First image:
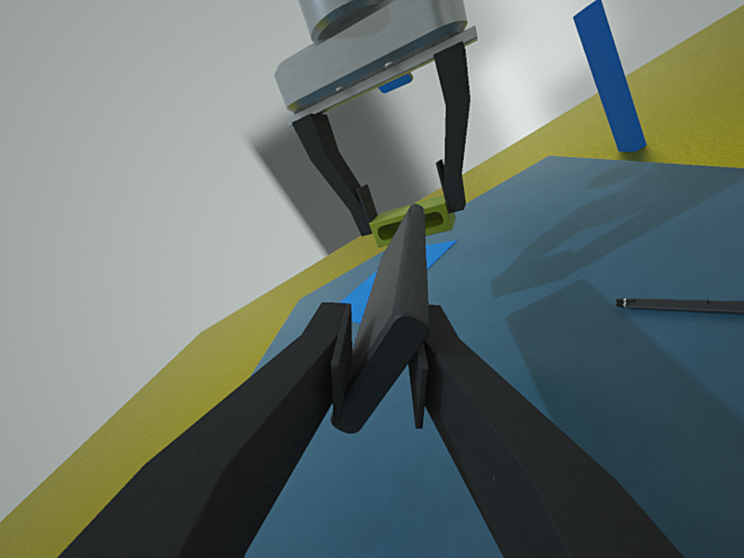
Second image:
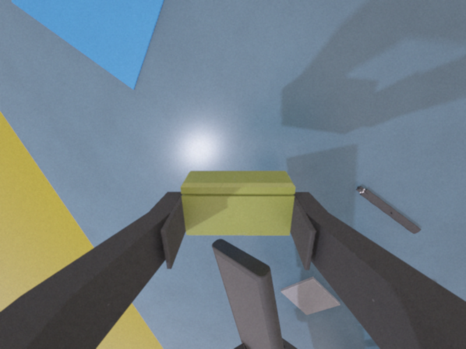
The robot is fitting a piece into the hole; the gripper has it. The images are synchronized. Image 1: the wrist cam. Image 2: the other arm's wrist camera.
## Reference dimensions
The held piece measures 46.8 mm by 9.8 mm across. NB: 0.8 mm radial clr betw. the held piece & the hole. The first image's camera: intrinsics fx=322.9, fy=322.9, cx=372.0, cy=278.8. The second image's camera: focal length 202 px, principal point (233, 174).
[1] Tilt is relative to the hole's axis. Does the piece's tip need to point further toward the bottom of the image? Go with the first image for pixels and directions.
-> No
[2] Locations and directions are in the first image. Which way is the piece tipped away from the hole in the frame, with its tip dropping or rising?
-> dropping
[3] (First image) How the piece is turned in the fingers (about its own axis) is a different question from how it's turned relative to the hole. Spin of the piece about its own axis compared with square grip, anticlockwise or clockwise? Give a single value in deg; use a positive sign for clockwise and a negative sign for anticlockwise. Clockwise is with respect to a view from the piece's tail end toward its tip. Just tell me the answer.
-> +26.0
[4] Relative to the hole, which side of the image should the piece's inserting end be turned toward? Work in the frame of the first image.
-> Right
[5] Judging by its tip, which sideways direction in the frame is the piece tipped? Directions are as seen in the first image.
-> Left
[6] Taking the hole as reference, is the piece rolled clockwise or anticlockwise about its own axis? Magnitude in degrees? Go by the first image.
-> 43.8° anticlockwise
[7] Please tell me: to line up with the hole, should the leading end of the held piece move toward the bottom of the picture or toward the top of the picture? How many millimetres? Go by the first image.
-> 0.4 mm down
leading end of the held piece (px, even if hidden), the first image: (401, 237)
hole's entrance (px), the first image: (409, 226)
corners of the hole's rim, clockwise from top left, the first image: (375, 227), (440, 210), (444, 226), (380, 242)
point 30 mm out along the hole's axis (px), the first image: (398, 241)
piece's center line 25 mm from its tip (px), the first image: (399, 249)
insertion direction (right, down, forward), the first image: [0.31, -0.44, 0.84]
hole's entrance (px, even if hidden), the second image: (237, 224)
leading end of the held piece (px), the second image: (237, 255)
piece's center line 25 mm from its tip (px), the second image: (244, 282)
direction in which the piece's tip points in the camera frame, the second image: [-0.19, -0.90, -0.39]
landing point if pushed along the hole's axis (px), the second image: (237, 225)
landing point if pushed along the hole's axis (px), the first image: (409, 226)
